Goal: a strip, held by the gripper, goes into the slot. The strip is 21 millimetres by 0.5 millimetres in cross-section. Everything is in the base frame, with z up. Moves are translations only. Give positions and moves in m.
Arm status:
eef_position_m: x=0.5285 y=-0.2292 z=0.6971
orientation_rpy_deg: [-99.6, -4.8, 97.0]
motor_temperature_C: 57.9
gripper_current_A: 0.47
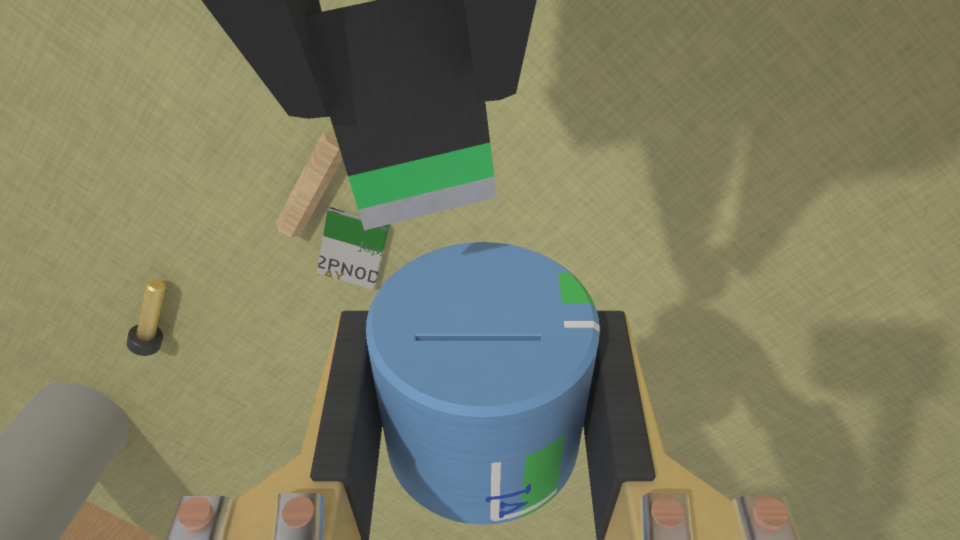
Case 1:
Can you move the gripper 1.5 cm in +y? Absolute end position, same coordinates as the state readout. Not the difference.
x=0.5285 y=-0.2142 z=0.6971
